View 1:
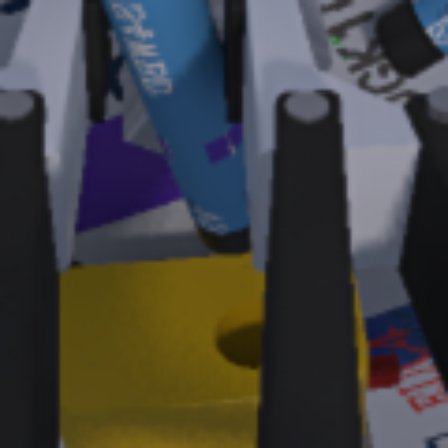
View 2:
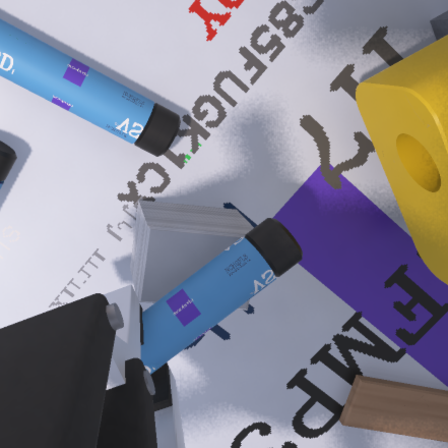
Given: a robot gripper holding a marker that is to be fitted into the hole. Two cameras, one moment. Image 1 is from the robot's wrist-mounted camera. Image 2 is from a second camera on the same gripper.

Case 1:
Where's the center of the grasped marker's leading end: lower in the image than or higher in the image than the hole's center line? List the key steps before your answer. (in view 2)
Leading end at [287, 236], hole at [417, 162]
Gap along the axis ≈ 36.2 mm
Pushed straight in, it lands at [418, 165]
Its miss has a component of 3.1 px down in the image
Scale that way ≈ 4.15 px/mm
Offset = 3.1 / 4.15 = 0.7 mm
Answer: Lower
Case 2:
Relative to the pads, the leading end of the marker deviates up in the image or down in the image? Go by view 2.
Up
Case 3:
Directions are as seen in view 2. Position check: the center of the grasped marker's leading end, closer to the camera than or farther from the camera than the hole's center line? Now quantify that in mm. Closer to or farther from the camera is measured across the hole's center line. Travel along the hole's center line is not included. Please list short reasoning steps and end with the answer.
View 2: leading end at [287, 236], hole at [417, 162]
View 1: leading end at [237, 225], hole at [256, 334]
Let g be the gap along the axis, d the offset away from view 2's camera, and s the offset downward in view 2
s ≈ 0.7 mm
In view 2 it looks 33.7 mm out along the axis: 0.92 g + 0.38 d = 33.7
In view 1 it looks 19.3 mm out along the axis: 0.53 g + 0.77 d - 0.36 s = 19.3
Solving: g = 36.5 mm, d = 0.3 mm
Answer: 0.3 mm farther
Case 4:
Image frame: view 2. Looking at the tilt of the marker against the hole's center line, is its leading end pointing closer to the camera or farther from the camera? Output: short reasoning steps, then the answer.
If it were straight, the marker would be seen about 81° from end-on
It's seen about 79° from end-on
Its rear end leans 81 - 79 = 2° closer to the camera, so its leading end points farther from the camera
Answer: Farther
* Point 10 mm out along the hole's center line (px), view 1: [252, 307]
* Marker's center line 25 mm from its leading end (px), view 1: [207, 144]
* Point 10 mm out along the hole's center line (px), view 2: [380, 182]
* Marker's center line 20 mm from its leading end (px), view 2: [223, 284]
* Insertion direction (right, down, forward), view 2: [0.87, -0.48, -0.06]
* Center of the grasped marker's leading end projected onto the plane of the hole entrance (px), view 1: [251, 334]
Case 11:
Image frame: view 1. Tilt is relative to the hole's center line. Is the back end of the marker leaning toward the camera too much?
Yes
